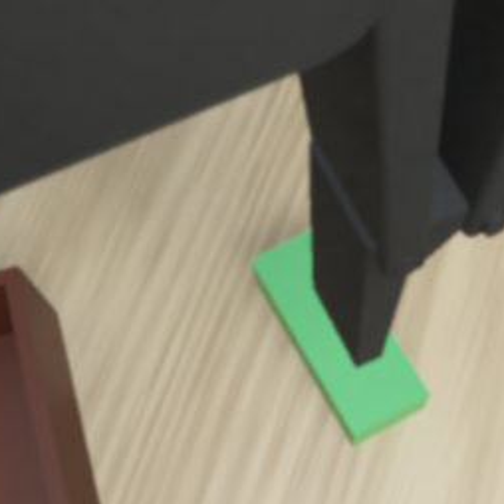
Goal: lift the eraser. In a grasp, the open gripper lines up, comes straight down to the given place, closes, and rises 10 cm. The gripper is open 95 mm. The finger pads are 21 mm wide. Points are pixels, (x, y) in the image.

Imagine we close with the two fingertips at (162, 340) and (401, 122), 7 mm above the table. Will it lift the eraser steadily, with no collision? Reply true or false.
false
